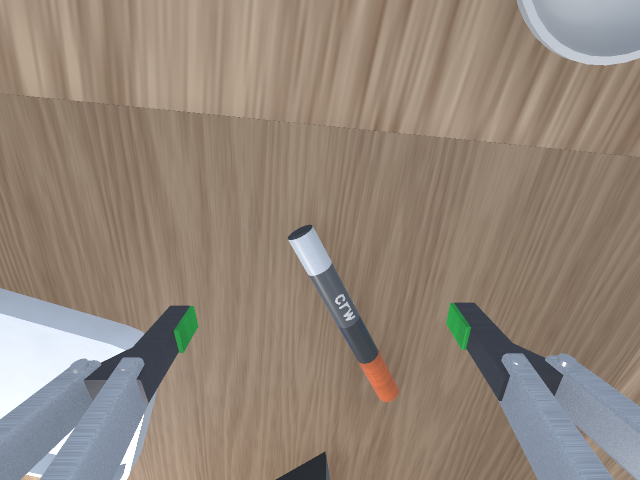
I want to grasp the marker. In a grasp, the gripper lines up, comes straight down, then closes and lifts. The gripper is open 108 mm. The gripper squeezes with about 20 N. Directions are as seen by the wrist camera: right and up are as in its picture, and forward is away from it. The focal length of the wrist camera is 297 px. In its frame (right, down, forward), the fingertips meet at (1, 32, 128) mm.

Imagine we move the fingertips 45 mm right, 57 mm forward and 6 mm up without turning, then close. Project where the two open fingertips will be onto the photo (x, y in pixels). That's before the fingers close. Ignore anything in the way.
(306, 283) and (480, 281)

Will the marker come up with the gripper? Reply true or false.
true
